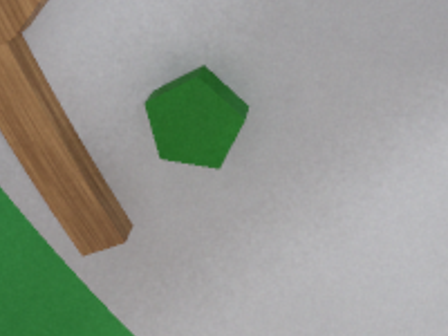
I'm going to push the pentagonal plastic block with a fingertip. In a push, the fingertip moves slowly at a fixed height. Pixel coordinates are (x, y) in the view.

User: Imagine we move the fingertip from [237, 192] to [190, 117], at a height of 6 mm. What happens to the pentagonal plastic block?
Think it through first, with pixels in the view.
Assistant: In the view, it goes mostly up.
The center of mass is at [196, 119].
The push's line passes through the center of mass.
Pushing up, through the center of mass, slides it with almost no turn.
Answer: It slides along with almost no turn.
